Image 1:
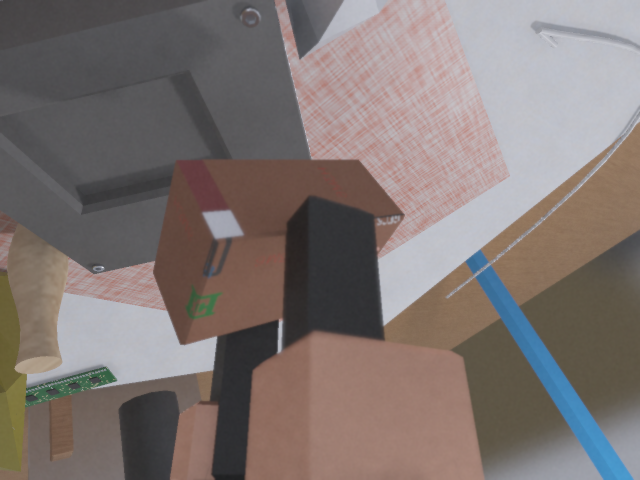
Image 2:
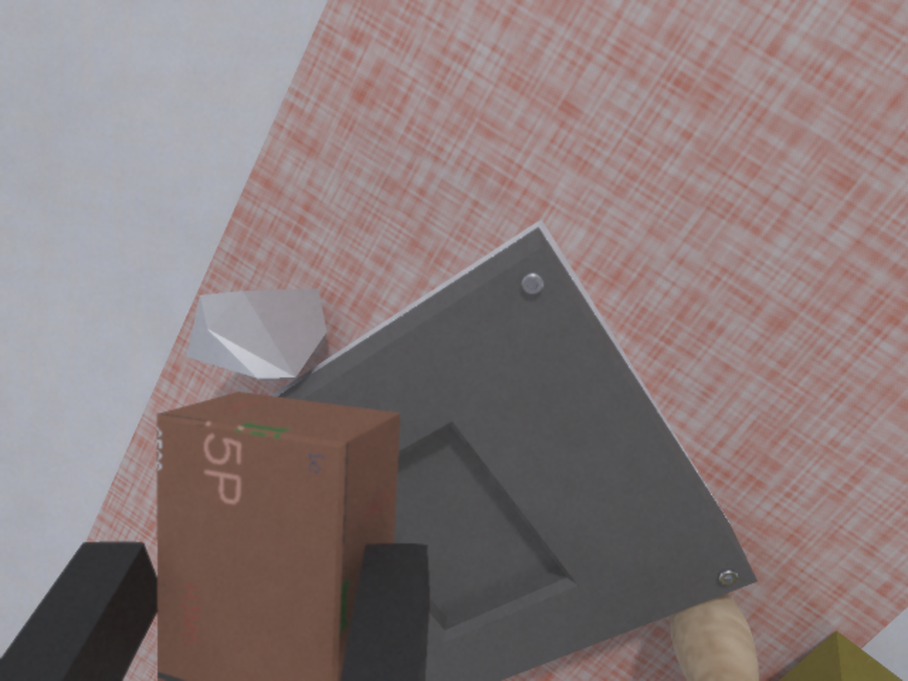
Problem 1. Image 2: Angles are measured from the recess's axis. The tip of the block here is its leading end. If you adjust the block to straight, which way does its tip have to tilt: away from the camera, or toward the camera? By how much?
Toward the camera, 13 degrees
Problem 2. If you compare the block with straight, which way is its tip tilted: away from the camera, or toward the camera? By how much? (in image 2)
Away from the camera, 13 degrees
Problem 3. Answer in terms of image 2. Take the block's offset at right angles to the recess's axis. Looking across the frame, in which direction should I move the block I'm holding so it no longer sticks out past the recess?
To the right.
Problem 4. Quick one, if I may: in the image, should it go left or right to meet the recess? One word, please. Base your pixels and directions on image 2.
right
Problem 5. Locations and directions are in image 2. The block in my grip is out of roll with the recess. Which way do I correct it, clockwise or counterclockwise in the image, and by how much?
Counterclockwise, by 35°.
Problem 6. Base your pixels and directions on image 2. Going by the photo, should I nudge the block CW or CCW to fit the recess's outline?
Nudge it 35° CCW.
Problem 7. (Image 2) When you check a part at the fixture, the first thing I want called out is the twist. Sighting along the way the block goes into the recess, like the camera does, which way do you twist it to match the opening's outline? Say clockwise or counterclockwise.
counterclockwise
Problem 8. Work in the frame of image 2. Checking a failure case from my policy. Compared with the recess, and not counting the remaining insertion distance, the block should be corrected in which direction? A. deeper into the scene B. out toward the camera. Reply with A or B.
A
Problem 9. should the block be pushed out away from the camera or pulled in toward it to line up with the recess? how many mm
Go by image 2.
pushed out away from the camera, 23.4 mm
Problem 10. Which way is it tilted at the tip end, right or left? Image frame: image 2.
right
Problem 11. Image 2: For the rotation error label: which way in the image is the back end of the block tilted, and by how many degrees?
Left, 15°
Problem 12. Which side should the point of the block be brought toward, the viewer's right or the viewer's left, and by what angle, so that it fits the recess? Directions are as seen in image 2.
The viewer's left, 15°
